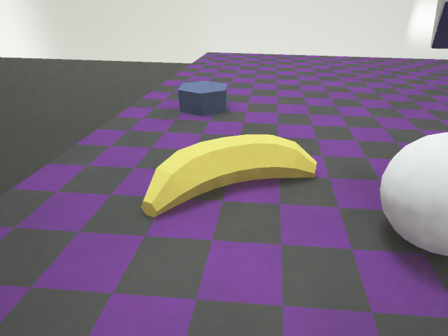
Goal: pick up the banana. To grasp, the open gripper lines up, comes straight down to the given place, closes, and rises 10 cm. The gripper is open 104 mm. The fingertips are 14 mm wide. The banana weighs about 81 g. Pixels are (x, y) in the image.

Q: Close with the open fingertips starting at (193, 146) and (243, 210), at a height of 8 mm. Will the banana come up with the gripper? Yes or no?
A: Yes
